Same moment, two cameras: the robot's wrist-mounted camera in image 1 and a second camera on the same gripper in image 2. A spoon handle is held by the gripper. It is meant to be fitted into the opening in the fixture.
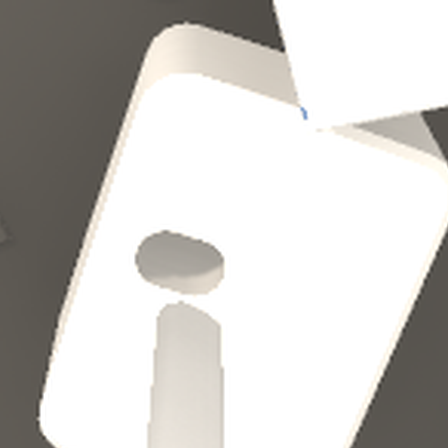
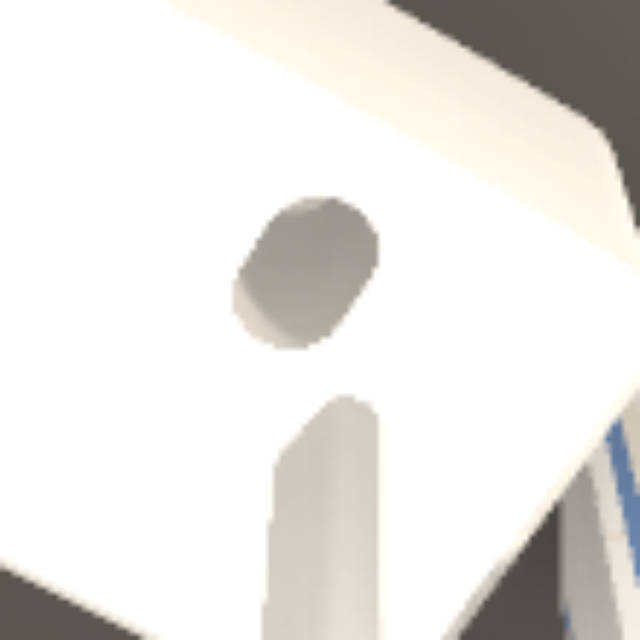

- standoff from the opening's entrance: 27.4 mm
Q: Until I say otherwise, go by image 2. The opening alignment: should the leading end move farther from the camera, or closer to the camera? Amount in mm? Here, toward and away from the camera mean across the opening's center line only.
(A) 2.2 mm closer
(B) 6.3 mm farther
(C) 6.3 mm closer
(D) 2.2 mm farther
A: A
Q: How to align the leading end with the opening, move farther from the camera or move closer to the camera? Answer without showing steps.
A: closer
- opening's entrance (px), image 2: [305, 273]
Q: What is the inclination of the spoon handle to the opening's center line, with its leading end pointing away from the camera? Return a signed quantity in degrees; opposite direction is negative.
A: 0.7
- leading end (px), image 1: [190, 314]
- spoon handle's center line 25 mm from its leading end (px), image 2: [322, 572]
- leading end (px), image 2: [327, 428]
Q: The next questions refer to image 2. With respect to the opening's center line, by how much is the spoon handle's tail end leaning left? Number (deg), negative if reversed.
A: 1.1
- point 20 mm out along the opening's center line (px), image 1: [178, 309]
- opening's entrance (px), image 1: [180, 263]
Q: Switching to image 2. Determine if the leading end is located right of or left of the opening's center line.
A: right
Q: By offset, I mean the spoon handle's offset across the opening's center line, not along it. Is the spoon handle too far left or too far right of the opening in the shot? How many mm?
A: Right, 1.7 mm
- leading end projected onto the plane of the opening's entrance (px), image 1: [191, 251]
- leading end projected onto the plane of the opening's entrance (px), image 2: [325, 297]
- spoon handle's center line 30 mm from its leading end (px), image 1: [187, 408]
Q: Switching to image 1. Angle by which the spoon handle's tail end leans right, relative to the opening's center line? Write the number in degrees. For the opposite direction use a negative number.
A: -0.5
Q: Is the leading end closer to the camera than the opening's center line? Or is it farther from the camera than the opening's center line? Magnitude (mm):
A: closer, 2.2 mm
